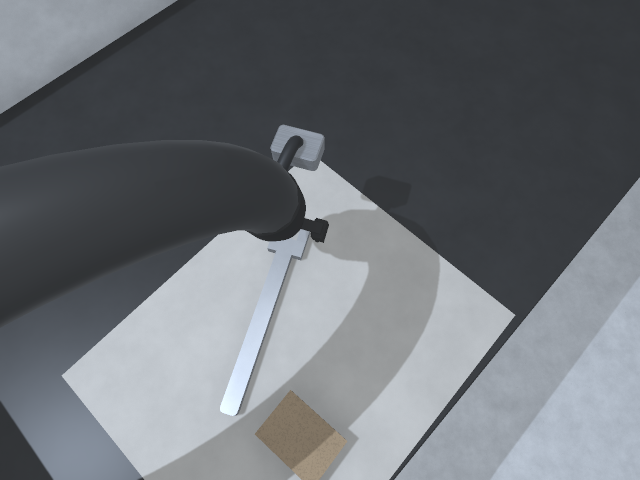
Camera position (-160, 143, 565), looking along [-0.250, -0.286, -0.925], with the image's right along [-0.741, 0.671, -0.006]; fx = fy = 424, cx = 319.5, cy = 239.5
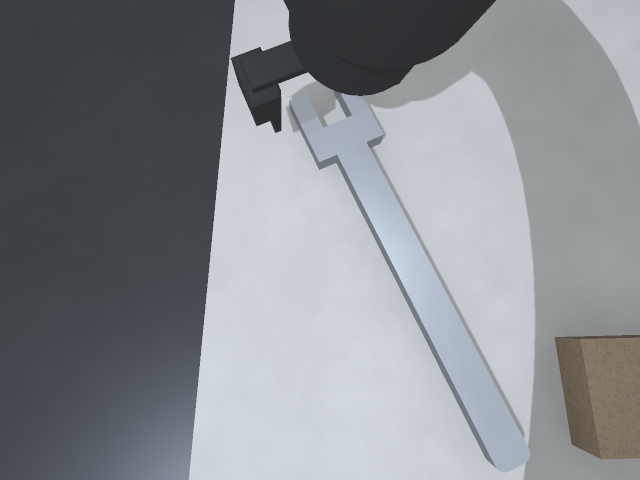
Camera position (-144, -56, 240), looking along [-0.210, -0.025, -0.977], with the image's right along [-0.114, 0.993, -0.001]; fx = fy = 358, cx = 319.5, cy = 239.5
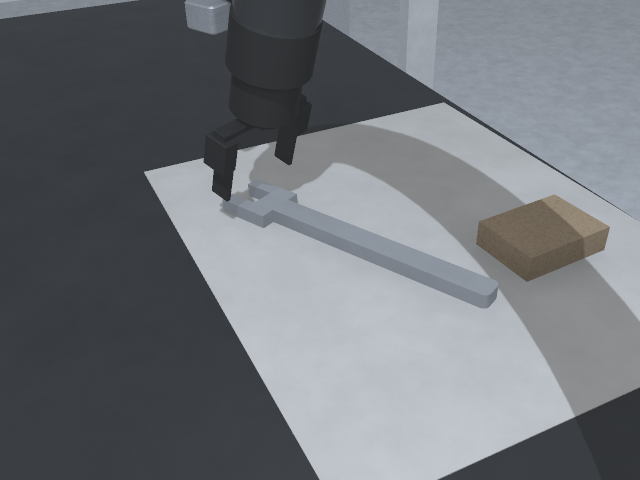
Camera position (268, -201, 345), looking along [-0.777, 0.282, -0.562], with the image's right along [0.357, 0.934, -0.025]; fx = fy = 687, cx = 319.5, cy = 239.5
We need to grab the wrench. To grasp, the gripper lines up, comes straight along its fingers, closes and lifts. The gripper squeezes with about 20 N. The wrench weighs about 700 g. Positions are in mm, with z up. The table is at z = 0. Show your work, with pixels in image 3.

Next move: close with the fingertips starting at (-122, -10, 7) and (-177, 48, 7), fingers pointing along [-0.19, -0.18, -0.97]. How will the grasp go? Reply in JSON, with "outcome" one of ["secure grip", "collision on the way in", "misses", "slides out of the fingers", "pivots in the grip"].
Open fingertips: (379, 285) and (412, 233)
Their height above the table: 7 mm
Way in: clear.
The fingers overlap it by 9 mm from their tips.
Width at the pads: 26 mm
Once gripped, the pads press on it about 10° from head-on.
Weight: about 700 g
Center of mass: (341, 235)
That's more twist than the pads can resist.
Answer: {"outcome": "pivots in the grip"}
